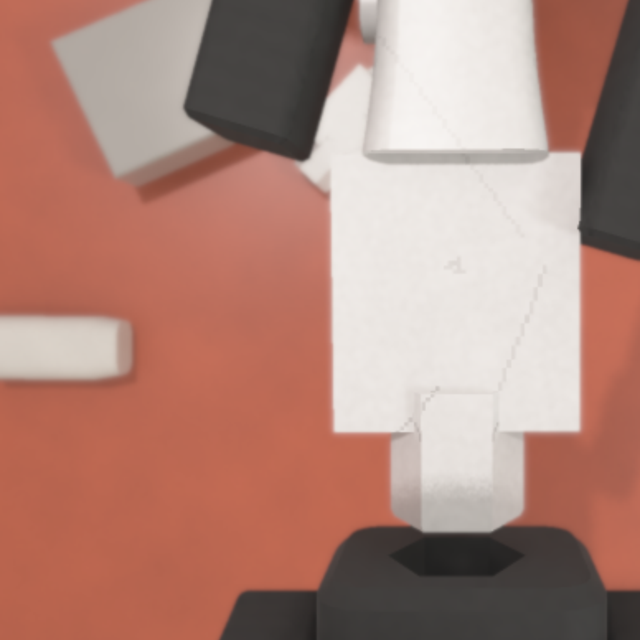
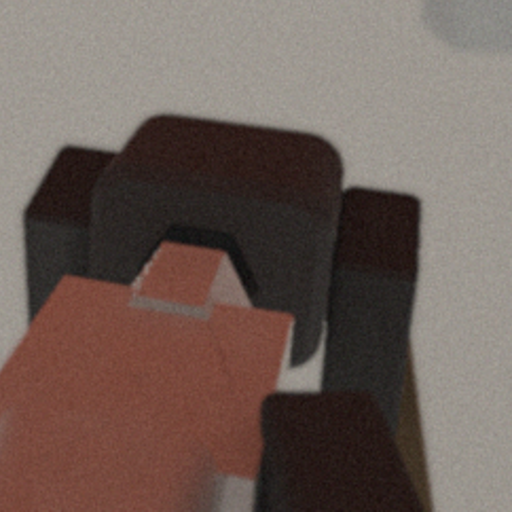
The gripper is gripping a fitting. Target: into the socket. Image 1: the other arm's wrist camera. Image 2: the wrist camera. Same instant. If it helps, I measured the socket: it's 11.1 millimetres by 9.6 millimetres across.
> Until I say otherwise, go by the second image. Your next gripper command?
It's lined up and straight, so guide it straight in.
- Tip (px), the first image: (457, 515)
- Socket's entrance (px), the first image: (456, 555)
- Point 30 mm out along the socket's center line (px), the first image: (456, 178)
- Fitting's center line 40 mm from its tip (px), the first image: (454, 7)
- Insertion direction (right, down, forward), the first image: [0.00, 1.00, 0.05]
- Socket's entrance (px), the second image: (198, 277)
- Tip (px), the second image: (191, 293)
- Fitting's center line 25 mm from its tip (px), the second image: (115, 468)
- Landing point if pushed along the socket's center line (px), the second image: (198, 277)
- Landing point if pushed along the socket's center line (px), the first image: (457, 555)
